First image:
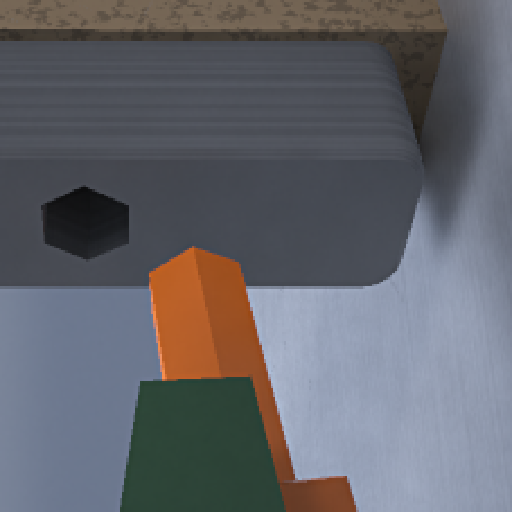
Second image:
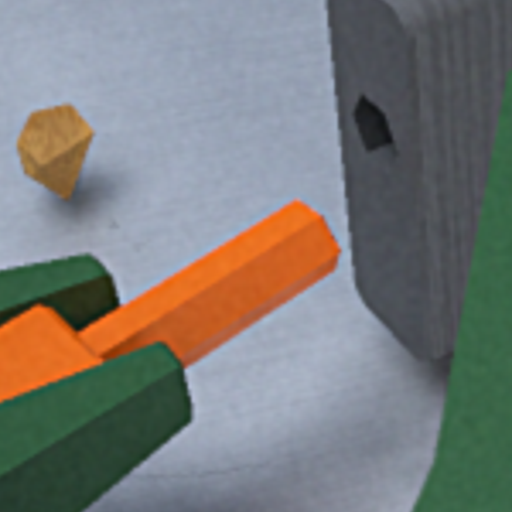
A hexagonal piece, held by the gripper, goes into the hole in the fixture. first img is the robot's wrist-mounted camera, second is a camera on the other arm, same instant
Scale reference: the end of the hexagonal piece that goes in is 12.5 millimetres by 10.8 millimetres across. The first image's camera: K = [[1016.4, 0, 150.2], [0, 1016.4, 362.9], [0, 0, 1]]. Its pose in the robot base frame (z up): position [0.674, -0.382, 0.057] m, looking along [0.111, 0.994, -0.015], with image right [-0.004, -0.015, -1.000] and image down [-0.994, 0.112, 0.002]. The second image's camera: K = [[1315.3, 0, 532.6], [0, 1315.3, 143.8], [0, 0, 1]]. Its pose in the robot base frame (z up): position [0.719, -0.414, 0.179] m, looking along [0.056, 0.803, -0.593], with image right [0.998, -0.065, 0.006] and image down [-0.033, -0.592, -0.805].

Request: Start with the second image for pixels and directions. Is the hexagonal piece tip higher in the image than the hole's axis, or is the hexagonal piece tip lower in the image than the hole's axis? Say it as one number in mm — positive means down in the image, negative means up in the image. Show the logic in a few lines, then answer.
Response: Leading end at (318, 233), hole at (375, 133)
Gap along the axis ≈ 11.3 mm
Pushed straight in, it lands at (381, 205)
Its miss has a component of 68.5 px down in the image
Scale that way ≈ 6.55 px/mm
Offset = 68.5 / 6.55 = 10.5 mm
Answer: 10.5

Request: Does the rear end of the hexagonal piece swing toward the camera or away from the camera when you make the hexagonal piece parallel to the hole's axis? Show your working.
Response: If it were straight, the hexagonal piece would be seen about 71° from end-on
It's seen about 69° from end-on
Its rear end leans 71 - 69 = 2° toward the camera, so its leading end points away from the camera
Answer: away

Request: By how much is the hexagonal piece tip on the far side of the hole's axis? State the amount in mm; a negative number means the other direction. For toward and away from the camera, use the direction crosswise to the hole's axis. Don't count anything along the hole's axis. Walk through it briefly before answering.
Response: The second image: leading end at (318, 233), hole at (375, 133)
The first image: leading end at (194, 285), hole at (85, 224)
Let g be the gap along the axis, d the offset away from the second image's camera, and s the offset downward in the second image
s ≈ 10.4 mm
In the second image it looks 13.7 mm out along the axis: 0.92 g + 0.4 d - 0.01 s = 13.7
In the first image it looks 13.5 mm across the axis (right is positive): 0.71 d + 0.71 s = 13.5
Solving: g = 11.3 mm, d = 8.6 mm
Answer: 8.6

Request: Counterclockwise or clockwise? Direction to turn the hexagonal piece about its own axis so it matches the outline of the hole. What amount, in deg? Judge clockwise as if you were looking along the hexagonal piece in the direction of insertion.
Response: clockwise, 4°
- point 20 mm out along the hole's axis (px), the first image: (80, 341)
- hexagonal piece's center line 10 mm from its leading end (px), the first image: (206, 340)
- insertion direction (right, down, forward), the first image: [-0.01, -0.77, 0.64]
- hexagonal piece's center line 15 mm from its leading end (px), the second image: (235, 286)
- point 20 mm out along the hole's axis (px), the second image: (254, 183)
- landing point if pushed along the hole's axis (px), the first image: (191, 222)
